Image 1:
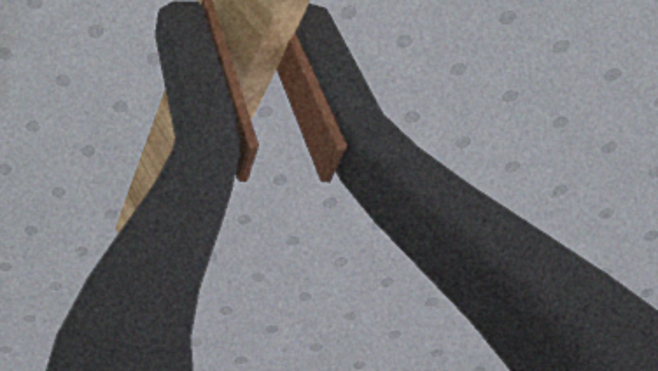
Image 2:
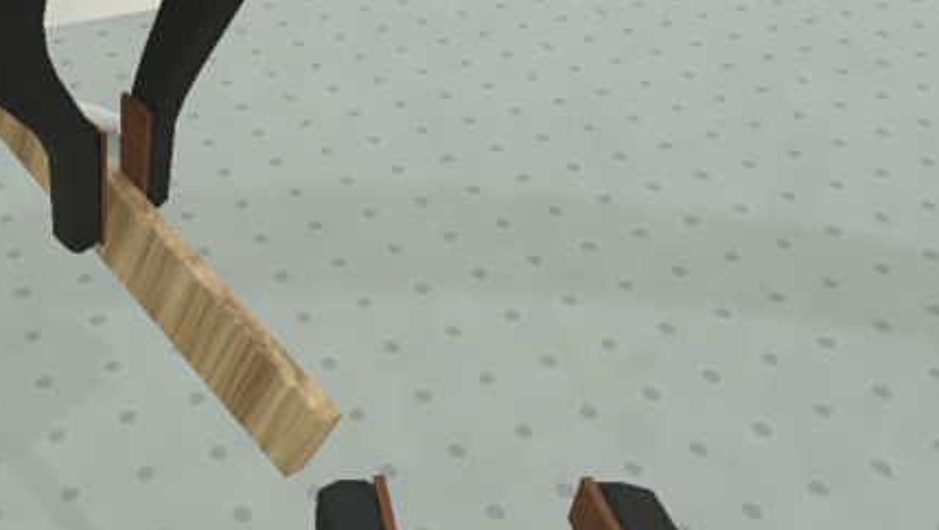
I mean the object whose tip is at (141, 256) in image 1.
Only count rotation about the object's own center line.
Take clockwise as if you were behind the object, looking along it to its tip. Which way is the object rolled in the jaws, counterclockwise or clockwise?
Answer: Counterclockwise

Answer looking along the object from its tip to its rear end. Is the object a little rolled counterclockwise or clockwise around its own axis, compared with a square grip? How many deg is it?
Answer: 20° clockwise

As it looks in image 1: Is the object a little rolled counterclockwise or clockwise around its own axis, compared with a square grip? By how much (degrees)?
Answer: 20° counterclockwise
